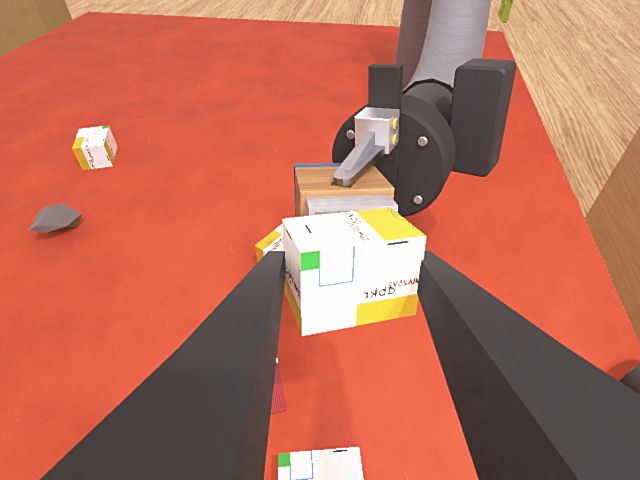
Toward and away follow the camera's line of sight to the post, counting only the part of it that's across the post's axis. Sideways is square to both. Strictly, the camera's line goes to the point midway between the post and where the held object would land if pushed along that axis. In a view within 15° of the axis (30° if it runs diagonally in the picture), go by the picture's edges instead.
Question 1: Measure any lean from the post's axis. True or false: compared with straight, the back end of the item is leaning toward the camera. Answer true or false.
false
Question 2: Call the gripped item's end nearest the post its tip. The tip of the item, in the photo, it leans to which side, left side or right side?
left
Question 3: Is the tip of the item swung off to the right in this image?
No.
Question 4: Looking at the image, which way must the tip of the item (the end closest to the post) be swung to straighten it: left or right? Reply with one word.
right
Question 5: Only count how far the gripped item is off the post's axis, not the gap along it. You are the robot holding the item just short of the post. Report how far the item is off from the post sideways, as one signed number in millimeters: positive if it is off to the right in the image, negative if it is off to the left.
-8 mm
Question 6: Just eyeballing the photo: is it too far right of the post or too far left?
It's too far left.
